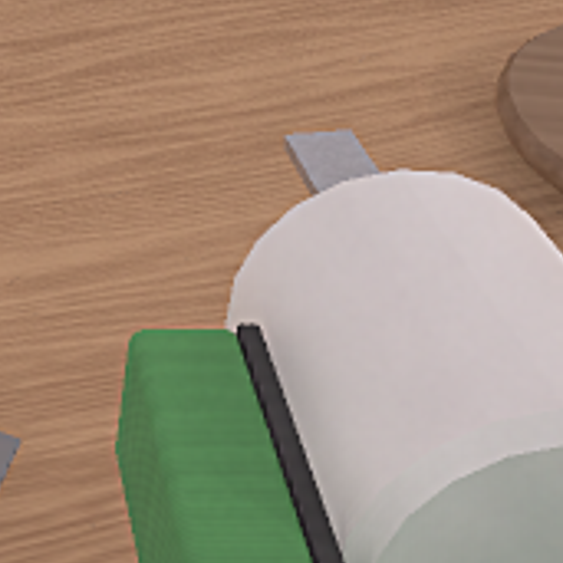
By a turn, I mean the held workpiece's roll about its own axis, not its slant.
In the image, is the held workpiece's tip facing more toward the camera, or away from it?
Away
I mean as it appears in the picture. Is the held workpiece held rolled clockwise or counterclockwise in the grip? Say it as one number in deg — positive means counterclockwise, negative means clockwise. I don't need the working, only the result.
5
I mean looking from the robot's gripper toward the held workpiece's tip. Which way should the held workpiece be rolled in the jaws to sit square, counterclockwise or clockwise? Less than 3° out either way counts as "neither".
Clockwise
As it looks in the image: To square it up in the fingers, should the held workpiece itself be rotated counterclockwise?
No
